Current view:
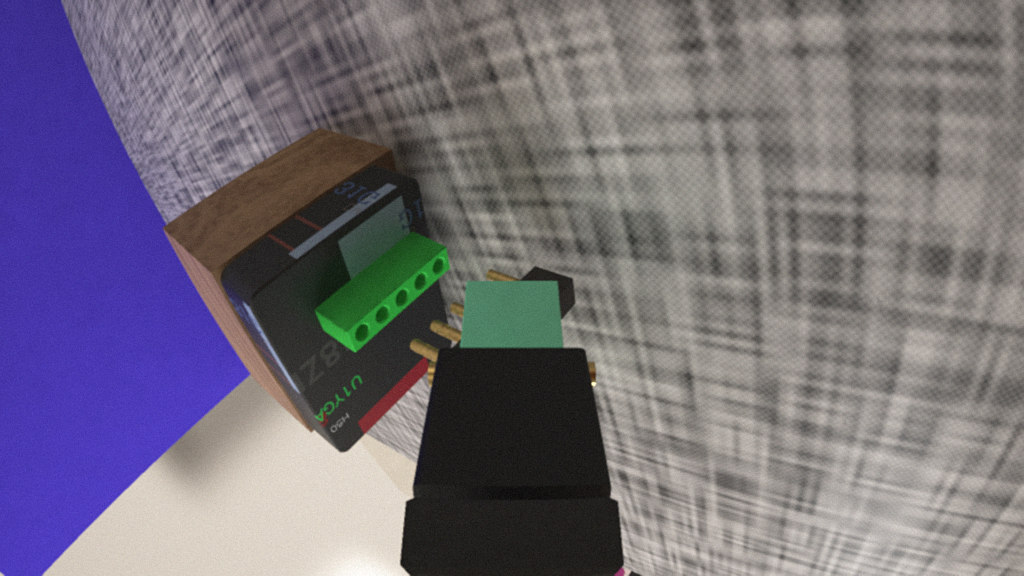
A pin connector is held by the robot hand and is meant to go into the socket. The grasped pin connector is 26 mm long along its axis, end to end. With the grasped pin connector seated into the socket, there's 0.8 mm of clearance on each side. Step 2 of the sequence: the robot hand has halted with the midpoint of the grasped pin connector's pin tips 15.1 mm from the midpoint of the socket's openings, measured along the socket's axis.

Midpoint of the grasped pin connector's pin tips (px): (453, 307)
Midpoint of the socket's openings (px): (402, 297)
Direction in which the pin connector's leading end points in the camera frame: [-0.79, -0.29, 0.54]
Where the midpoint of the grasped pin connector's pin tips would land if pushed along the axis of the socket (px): (415, 287)

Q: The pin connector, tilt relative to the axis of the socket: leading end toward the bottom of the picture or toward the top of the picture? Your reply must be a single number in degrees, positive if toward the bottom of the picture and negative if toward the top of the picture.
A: 3.3

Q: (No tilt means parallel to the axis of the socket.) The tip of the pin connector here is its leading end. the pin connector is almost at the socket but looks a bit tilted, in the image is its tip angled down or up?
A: its tip is angled down.

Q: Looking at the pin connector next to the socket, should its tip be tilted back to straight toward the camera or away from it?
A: Its tip should be tilted back toward the camera.

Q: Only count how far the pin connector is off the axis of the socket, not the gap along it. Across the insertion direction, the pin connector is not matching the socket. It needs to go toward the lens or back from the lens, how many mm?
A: Toward the lens, 3.0 mm.
